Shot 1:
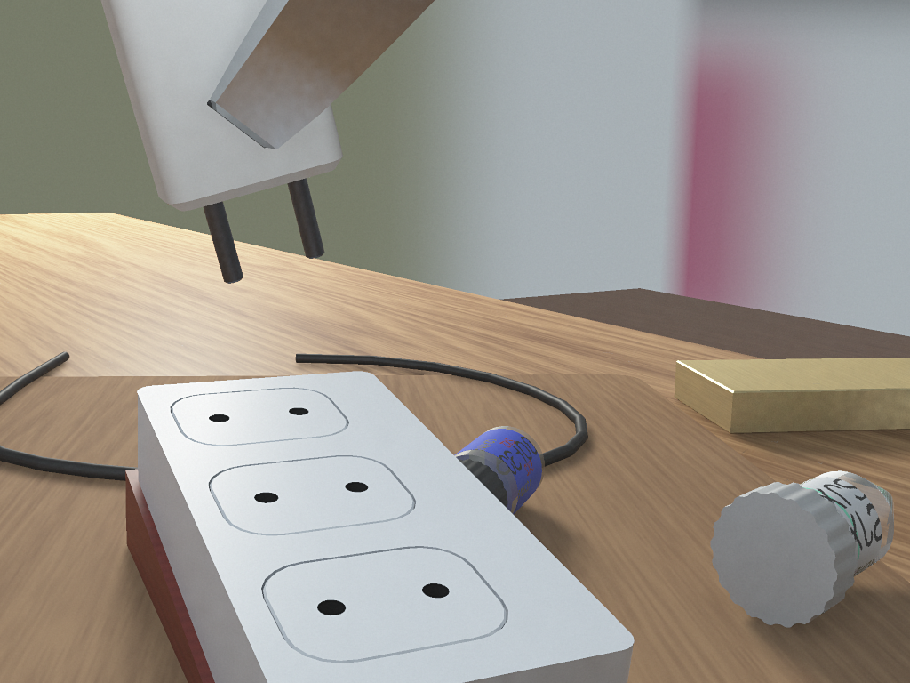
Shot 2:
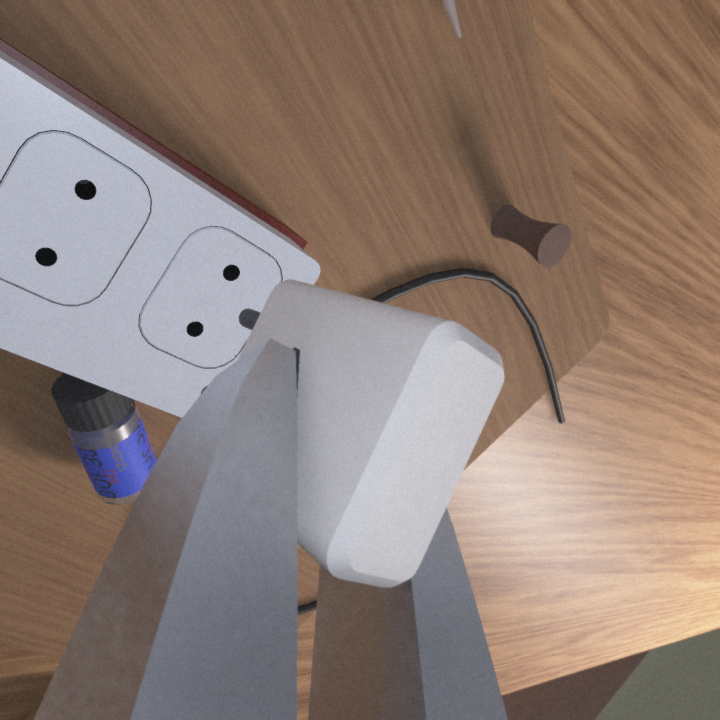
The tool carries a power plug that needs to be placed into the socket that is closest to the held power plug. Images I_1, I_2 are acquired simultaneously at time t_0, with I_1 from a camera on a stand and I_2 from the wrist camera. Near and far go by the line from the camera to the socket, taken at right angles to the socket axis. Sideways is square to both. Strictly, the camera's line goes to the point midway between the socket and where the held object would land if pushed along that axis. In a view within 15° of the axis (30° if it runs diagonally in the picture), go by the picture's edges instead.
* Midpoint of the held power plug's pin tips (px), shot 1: (275, 268)
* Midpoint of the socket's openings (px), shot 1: (259, 414)
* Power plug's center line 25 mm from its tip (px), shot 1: (246, 157)
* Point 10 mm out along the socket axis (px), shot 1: (260, 374)
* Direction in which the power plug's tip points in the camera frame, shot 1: [0.19, 0.92, 0.35]
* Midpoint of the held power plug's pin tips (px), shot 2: (227, 355)
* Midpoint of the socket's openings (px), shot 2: (213, 301)
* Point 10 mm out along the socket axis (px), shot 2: (221, 314)
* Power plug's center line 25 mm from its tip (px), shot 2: (283, 385)
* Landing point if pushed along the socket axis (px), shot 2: (196, 297)
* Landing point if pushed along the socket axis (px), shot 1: (270, 421)
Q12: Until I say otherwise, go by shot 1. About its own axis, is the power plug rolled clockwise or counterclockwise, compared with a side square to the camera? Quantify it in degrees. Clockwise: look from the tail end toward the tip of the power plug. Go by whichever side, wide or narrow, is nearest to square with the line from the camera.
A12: 11.7 degrees counterclockwise
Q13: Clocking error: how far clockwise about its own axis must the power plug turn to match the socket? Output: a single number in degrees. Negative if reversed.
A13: 0.0
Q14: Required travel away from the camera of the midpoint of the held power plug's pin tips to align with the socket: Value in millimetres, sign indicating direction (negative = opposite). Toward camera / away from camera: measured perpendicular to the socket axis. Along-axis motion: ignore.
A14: 4
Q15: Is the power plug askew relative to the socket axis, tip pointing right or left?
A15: Right
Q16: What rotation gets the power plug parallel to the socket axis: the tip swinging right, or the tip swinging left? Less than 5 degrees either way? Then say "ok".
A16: Left
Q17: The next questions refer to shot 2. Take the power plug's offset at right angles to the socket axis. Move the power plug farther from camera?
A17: Yes
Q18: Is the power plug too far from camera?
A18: No
